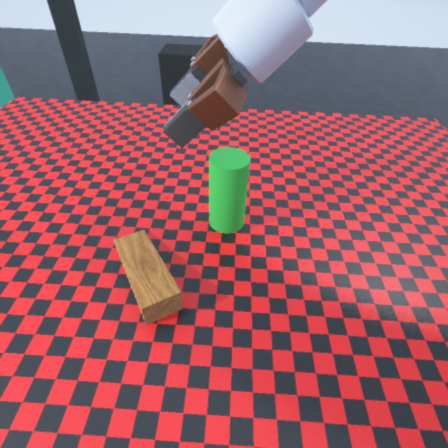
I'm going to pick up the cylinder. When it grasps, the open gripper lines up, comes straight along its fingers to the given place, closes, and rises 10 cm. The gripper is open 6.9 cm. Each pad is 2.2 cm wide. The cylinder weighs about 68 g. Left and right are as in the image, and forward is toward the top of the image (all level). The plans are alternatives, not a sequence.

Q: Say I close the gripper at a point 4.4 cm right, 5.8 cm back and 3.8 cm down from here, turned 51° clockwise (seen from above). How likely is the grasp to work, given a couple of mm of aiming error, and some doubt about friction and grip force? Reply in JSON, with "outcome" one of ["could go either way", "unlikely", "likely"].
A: {"outcome": "likely"}

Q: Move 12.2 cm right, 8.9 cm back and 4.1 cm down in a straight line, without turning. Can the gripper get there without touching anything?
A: No.

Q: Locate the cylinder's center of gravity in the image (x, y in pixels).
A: (228, 192)

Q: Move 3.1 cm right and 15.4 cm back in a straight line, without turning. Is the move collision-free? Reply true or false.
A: true

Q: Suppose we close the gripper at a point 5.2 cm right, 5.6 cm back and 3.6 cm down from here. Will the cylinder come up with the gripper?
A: Yes

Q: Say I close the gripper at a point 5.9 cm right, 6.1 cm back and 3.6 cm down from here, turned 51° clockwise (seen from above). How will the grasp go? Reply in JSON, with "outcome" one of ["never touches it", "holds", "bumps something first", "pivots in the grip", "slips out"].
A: {"outcome": "holds"}
